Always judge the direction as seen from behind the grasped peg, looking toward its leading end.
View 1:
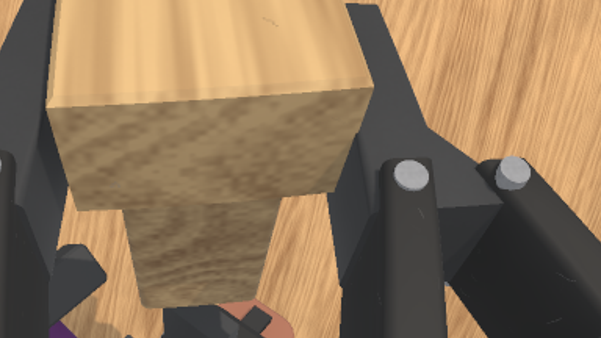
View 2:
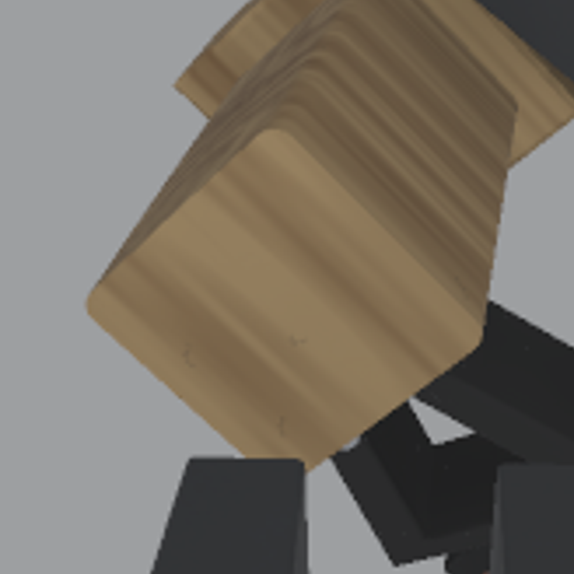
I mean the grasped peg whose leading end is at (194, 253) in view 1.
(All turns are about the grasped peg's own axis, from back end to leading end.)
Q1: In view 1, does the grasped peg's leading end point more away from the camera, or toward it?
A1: Away
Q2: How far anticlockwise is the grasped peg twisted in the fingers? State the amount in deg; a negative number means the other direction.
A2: 6
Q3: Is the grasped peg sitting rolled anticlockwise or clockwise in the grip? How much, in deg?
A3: Anticlockwise, 6°
